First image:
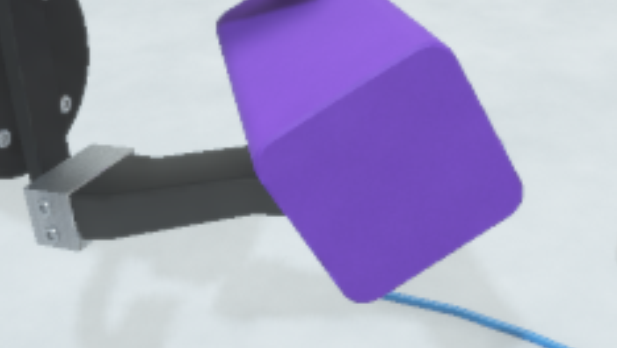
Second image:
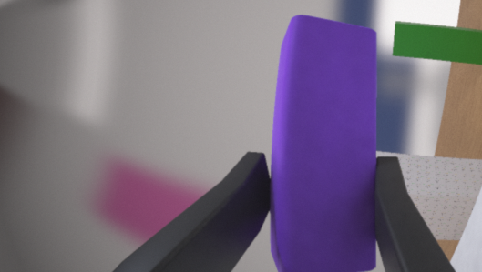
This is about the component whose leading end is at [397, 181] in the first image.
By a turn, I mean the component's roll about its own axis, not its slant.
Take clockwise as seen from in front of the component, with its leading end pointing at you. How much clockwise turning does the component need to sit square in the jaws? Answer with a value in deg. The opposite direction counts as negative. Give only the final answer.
26
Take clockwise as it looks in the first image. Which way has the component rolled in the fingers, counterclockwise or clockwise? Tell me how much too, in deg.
counterclockwise, 26°
